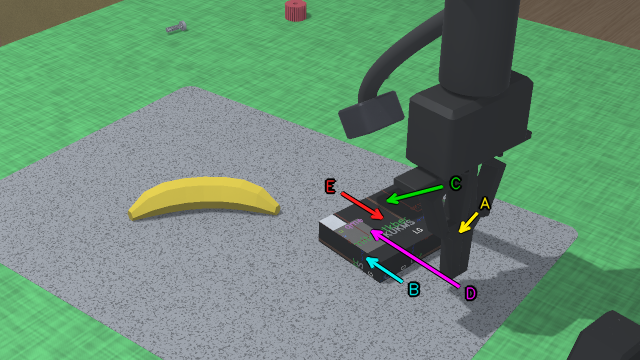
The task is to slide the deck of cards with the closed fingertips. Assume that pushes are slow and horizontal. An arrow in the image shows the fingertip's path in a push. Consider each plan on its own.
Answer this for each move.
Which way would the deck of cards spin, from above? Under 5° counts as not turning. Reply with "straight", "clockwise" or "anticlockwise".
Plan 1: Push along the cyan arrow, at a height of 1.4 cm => clockwise
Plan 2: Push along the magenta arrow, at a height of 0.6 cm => clockwise
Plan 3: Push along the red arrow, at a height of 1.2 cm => straight
